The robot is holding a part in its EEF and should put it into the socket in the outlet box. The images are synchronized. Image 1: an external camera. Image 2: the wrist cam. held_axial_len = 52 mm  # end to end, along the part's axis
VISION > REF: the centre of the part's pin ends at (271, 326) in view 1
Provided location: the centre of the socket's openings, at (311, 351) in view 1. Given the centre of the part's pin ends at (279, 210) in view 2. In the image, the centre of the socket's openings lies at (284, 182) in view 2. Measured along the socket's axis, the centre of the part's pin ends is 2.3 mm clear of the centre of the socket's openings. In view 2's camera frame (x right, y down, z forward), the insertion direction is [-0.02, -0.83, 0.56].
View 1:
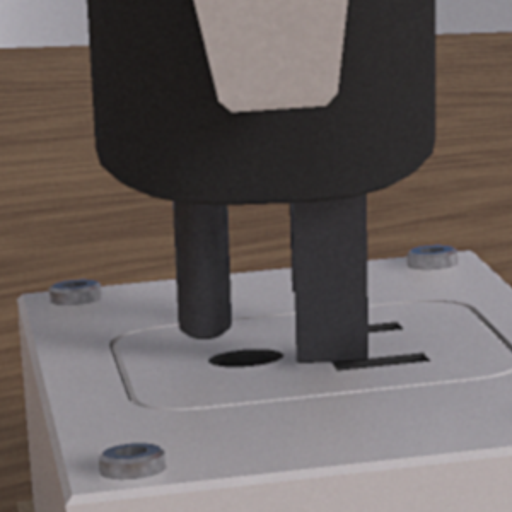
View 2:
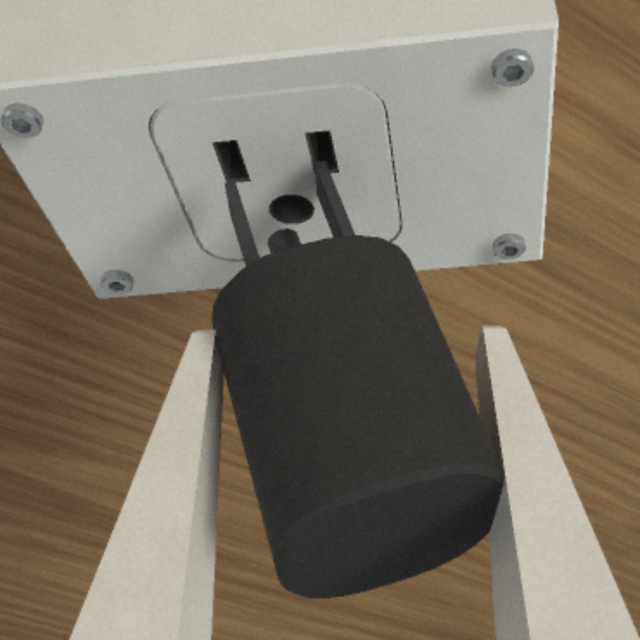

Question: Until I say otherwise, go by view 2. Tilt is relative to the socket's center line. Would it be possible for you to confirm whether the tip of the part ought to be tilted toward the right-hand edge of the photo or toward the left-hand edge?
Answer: It ought to be tilted toward the right-hand edge.
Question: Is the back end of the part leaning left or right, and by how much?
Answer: Right, 16°
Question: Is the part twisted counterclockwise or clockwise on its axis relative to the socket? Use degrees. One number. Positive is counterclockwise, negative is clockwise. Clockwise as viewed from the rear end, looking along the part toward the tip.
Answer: -7
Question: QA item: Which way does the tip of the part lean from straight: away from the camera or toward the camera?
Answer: The tip leans 4° away from the camera.
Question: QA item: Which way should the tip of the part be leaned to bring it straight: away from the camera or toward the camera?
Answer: The tip should be leaned 4° toward the camera.
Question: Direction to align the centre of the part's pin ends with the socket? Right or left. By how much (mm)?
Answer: 0.5 mm right
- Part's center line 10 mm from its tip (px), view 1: (268, 226)
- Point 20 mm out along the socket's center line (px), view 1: (297, 129)
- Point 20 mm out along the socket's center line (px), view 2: (279, 297)
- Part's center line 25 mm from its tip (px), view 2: (327, 348)
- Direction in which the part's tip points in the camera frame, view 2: [-0.30, -0.77, 0.56]
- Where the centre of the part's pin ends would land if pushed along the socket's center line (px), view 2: (279, 198)
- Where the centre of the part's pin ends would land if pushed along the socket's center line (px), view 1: (273, 351)
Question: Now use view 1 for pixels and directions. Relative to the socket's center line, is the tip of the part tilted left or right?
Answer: Left
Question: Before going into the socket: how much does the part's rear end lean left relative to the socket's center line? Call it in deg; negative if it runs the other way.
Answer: -2
